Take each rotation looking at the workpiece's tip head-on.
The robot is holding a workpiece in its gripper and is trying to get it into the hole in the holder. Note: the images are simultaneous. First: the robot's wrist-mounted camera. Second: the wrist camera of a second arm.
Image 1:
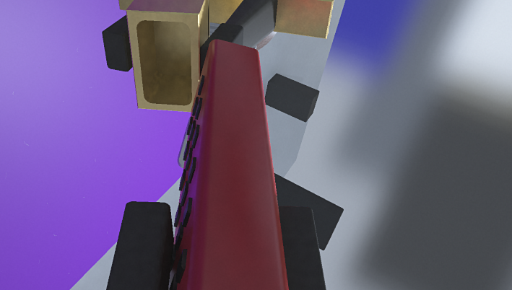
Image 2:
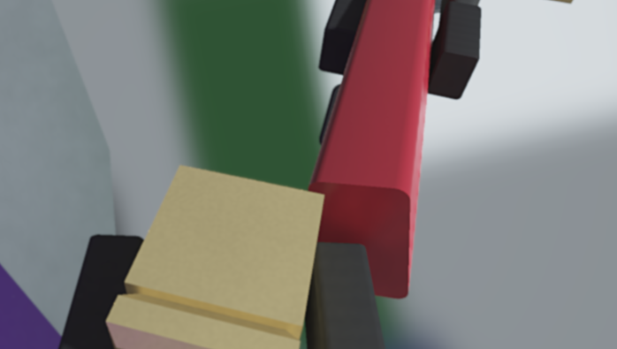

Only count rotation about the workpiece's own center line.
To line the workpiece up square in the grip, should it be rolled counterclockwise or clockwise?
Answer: clockwise

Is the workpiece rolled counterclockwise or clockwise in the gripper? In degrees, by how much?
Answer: counterclockwise, 14°
